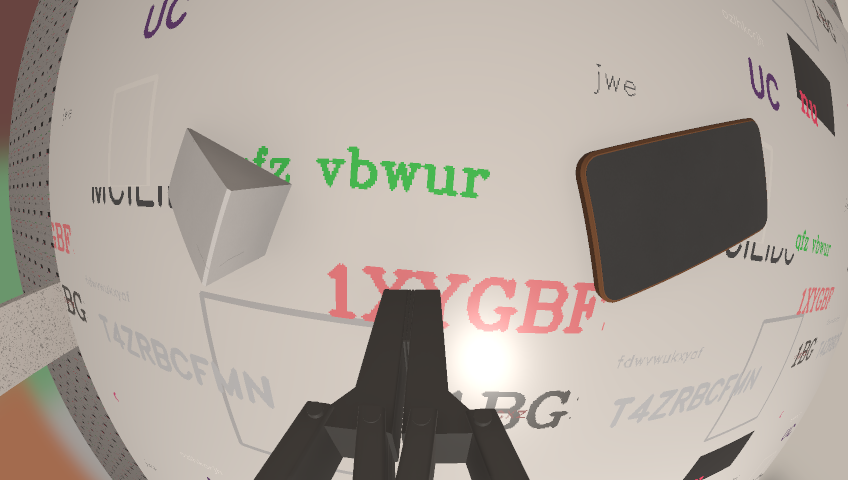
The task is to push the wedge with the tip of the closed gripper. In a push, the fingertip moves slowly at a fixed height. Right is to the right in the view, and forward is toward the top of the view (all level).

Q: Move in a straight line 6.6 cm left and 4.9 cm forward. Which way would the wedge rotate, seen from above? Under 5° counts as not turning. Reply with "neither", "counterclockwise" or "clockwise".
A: counterclockwise

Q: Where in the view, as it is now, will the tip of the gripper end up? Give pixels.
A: [256, 191]

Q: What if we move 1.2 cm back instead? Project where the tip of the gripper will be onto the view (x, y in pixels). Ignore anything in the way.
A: [413, 336]

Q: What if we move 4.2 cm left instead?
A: [315, 305]
